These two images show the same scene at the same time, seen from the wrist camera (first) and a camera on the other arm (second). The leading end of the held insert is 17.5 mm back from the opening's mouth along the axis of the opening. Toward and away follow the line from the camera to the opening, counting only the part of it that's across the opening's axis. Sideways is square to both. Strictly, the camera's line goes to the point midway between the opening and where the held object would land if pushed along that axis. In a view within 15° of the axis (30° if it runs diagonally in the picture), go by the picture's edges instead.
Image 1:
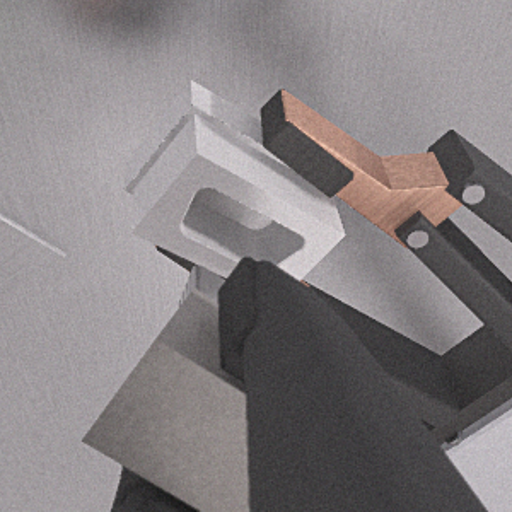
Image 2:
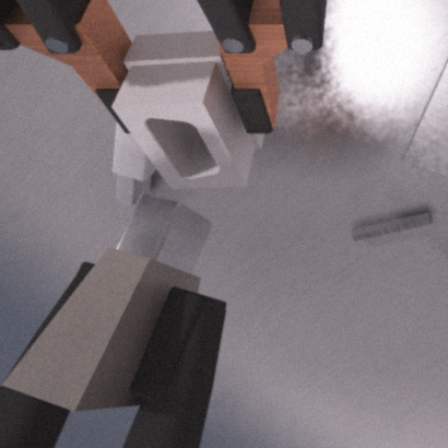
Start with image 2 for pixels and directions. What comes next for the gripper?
Swing the held insert's back end 6 degrees to the right and 20 degrees toward the viewer, pivoting on its tip. Move the held insert 3.5 mm to the left and 1.8 mm away from the viewer. Then push it straight in.
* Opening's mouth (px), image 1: [240, 233]
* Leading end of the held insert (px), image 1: [235, 314]
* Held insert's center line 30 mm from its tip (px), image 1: [244, 420]
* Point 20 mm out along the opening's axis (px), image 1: [251, 312]
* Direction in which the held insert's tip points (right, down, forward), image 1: [-0.05, -0.17, 0.98]
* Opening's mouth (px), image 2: [185, 150]
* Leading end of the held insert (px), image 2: [181, 209]
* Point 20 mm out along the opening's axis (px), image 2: [162, 219]
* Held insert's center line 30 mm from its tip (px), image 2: [123, 345]
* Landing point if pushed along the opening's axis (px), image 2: [200, 149]
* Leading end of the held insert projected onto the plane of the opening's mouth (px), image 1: [227, 246]
